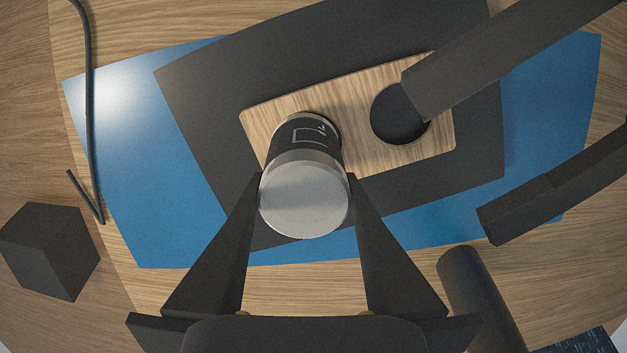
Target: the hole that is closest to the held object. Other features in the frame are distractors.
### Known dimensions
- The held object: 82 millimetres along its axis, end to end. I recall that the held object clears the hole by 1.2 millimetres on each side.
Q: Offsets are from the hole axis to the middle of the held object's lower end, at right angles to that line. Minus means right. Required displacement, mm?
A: -2.8 mm

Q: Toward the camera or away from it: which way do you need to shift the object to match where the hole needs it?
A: Away
